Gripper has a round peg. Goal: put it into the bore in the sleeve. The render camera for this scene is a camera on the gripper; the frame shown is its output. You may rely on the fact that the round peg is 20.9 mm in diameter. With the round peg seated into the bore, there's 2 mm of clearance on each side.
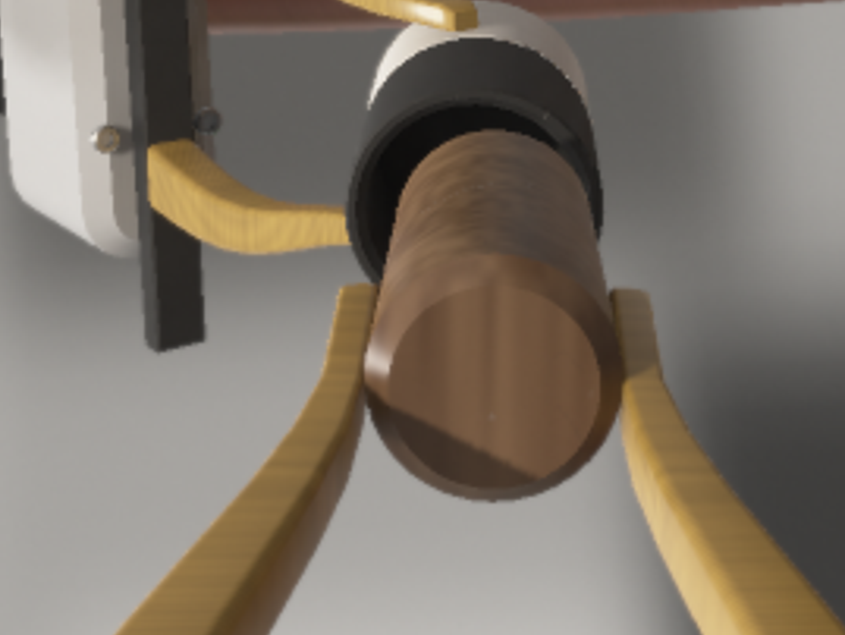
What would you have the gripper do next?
Tilt the round peg's tail end 5° farther from the camera, pivoting on its tip. Move the round peg 2.3 mm left and 2.5 mm farther from the camera. Then guide it straight in.
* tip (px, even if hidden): (494, 220)
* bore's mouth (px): (474, 212)
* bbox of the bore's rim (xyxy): [365, 107, 582, 312]
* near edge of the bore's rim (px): (478, 107)
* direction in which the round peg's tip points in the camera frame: [-0.02, -0.16, 0.99]
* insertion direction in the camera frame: [-0.01, -0.25, 0.97]
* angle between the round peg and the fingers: 8°
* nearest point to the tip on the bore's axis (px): (472, 241)
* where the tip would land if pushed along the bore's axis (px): (494, 192)
